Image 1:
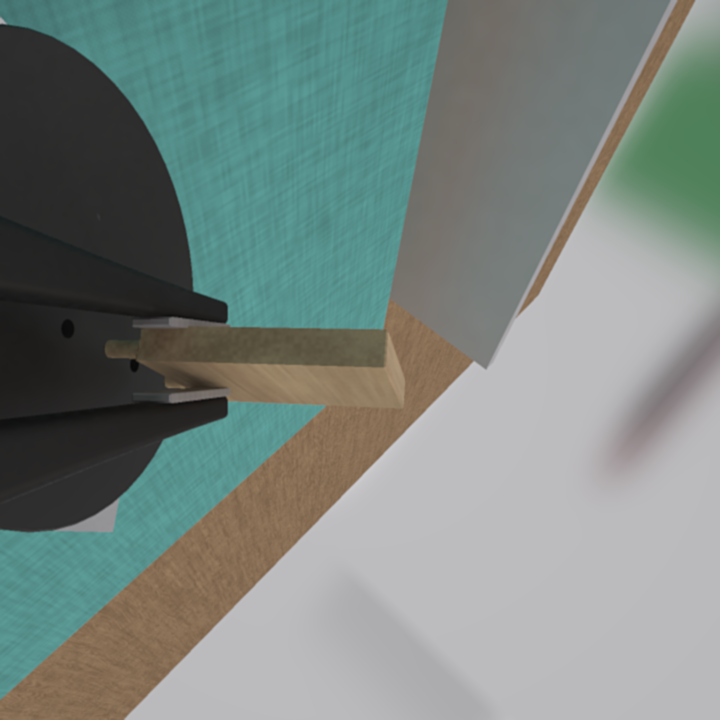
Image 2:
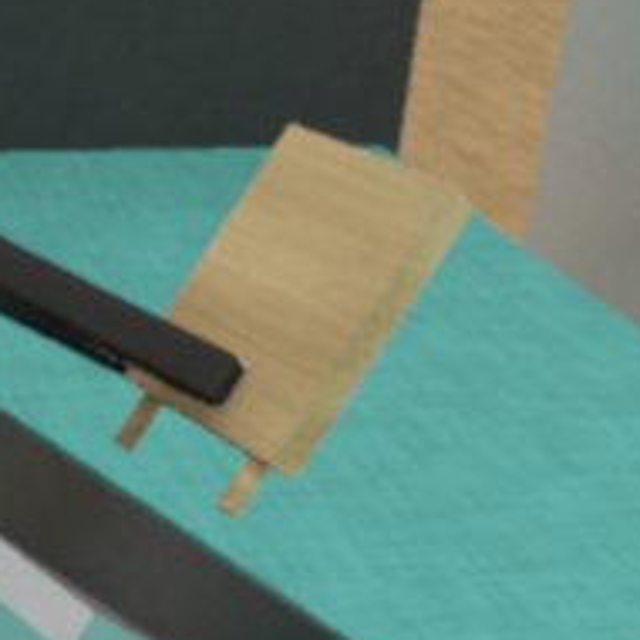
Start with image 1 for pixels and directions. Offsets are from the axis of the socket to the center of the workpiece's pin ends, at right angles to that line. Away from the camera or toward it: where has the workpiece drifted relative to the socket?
Away from it
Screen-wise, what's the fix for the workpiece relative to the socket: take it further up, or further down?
Take it further up on the screen.
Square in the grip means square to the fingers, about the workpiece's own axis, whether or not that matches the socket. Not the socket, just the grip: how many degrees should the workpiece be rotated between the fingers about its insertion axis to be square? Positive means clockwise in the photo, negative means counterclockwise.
-17°
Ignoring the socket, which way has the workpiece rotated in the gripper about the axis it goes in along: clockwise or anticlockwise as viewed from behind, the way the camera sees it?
clockwise
